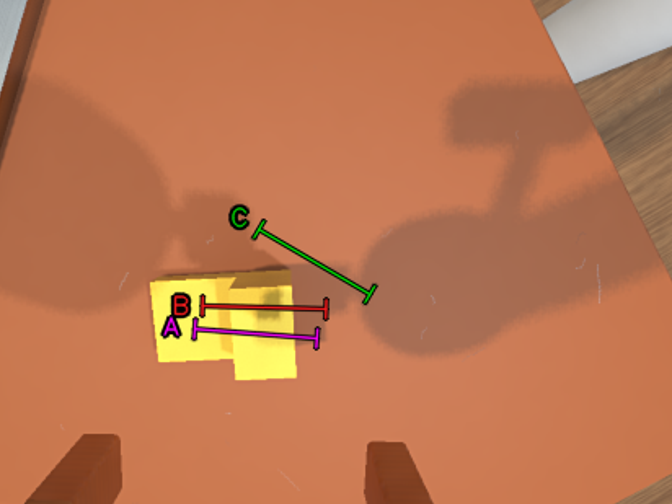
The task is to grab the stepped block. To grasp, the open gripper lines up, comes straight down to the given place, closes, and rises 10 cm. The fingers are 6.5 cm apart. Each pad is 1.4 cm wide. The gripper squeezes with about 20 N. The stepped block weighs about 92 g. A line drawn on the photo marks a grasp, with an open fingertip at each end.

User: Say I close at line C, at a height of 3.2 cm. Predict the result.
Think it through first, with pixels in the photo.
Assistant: Open fingertips: (259, 229) and (369, 294)
Way in: clear.
Between the pads: nothing. They close 0.7 cm to the side of it.
Answer: The fingers miss it, and close on air.
